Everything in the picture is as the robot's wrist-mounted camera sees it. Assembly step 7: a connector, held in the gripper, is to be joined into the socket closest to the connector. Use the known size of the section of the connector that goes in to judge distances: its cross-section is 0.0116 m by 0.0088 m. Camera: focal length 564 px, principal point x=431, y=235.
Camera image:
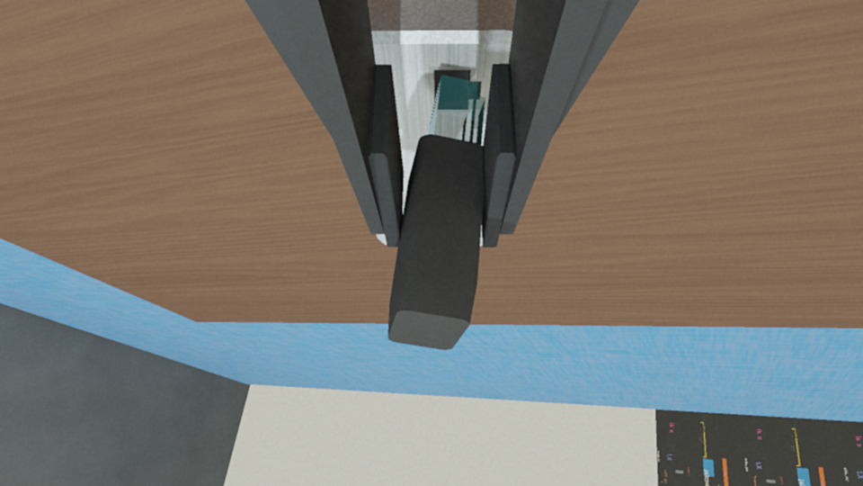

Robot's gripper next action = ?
Swing the connector's rear end 5° to the right and 4° further from the camera, pivoting on its tip. Roll it 11° anticlockwise, as seen from its rear end. Move the connector 3 mm further from the camera. Then push it straight in.
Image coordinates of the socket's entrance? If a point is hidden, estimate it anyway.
x=451, y=90
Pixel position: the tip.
x=453, y=99
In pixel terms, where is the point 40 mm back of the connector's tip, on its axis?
x=430, y=298
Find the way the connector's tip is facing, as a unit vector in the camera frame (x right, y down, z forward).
[0.11, -0.87, 0.48]
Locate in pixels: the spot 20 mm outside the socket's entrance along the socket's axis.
x=452, y=179
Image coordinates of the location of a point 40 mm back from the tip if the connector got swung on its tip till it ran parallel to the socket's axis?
x=455, y=306
